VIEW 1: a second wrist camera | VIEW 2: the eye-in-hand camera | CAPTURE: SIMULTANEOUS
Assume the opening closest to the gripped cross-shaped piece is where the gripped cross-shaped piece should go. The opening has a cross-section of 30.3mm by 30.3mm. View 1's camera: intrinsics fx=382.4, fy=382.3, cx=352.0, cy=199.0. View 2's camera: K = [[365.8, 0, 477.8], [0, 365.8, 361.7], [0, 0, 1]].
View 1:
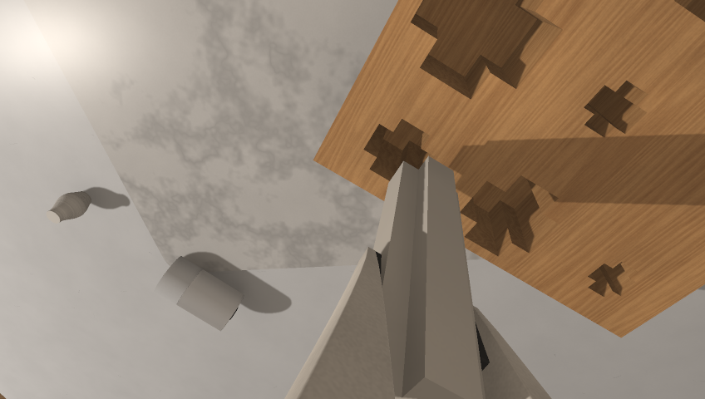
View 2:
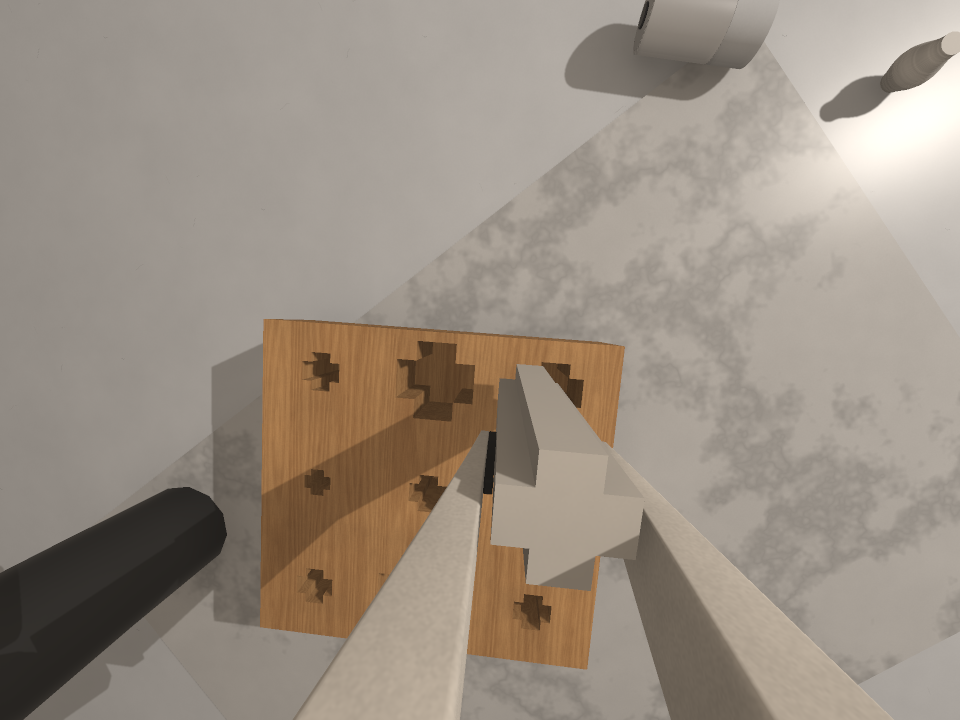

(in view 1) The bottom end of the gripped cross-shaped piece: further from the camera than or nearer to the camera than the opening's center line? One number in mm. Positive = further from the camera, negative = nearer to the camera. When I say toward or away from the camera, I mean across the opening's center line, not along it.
7.4
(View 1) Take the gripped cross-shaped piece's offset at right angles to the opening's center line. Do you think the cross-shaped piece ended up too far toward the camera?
No
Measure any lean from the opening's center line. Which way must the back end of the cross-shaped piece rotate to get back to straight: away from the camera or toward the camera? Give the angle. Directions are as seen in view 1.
Away from the camera, 2°
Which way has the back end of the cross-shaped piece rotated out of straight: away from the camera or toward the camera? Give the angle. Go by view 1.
Toward the camera, 2°
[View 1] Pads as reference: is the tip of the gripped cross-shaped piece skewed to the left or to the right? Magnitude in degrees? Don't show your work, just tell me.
0°
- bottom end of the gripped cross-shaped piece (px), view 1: (422, 187)
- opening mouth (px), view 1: (398, 153)
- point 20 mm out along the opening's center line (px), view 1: (394, 171)
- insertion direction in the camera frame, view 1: [0.19, -0.49, 0.85]
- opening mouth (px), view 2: (553, 391)
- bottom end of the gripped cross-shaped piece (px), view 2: (527, 393)
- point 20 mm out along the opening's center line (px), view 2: (559, 399)
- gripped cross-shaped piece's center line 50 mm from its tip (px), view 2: (536, 425)
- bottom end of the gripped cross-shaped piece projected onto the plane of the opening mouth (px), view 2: (525, 387)
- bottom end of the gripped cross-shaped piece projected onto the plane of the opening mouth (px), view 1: (424, 170)
